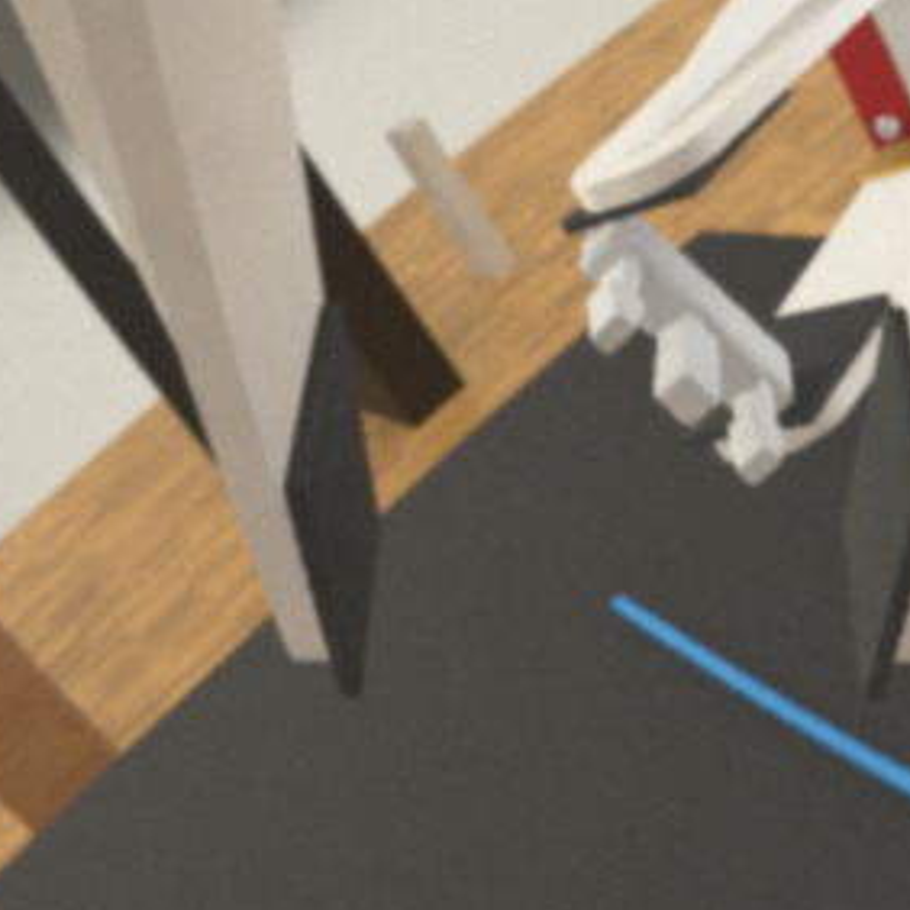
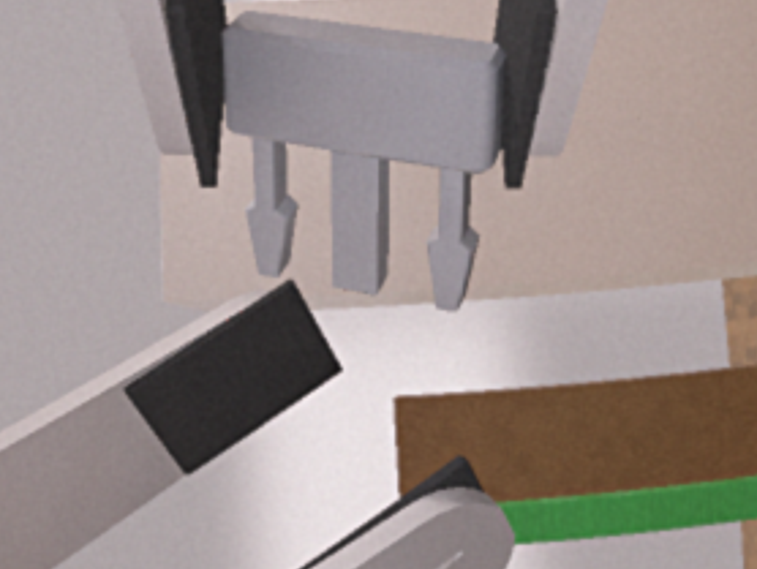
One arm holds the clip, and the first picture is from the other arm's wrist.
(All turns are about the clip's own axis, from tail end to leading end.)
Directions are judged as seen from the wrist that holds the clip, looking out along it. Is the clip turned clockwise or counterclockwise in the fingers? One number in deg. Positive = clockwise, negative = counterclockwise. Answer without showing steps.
18
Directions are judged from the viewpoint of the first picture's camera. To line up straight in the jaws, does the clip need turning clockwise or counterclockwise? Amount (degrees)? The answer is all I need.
Clockwise, 18 degrees
